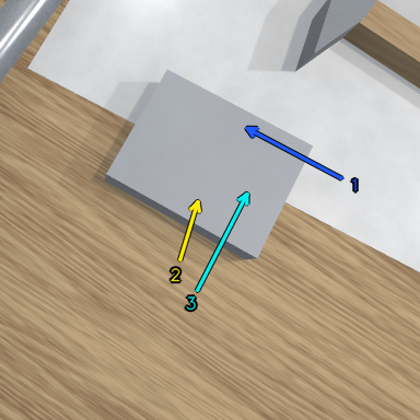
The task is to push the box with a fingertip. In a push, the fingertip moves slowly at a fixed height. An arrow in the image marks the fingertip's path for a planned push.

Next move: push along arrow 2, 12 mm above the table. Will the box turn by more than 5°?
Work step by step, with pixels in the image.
The push goes from (180, 260) to (197, 201).
In the image, it goes mostly up.
The center of mass is at (205, 163).
The push's line passes through the center of mass.
Pushing up, through the center of mass, slides it with almost no turn.
Answer: No.
